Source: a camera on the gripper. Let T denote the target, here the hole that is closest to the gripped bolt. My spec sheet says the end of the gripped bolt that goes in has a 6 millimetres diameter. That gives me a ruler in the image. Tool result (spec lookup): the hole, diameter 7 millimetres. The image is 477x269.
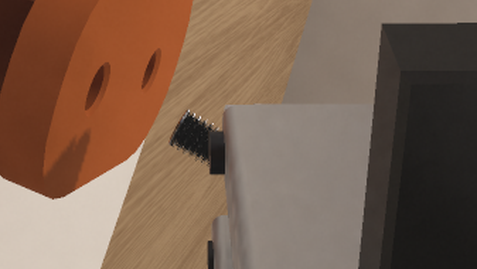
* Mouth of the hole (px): x=97, y=89
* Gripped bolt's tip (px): x=177, y=126
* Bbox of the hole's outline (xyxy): [87, 66, 108, 112]
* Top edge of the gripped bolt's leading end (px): x=187, y=108
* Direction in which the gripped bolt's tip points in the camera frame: [-0.86, -0.46, 0.21]
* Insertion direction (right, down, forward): [-0.91, -0.29, 0.30]
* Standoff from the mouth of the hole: 12.5 mm
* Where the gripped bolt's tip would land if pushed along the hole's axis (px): x=99, y=96
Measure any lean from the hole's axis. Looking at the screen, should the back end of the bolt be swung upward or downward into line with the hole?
upward
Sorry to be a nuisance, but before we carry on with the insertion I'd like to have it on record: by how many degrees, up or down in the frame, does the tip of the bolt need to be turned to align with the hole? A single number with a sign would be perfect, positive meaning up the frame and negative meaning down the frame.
-9°
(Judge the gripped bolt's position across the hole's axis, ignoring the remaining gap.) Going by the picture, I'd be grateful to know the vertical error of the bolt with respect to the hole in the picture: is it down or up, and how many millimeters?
Down, 0.9 mm
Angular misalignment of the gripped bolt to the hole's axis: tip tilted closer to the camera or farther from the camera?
Closer
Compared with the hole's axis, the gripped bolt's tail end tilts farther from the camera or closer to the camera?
Farther
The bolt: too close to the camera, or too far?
Too far
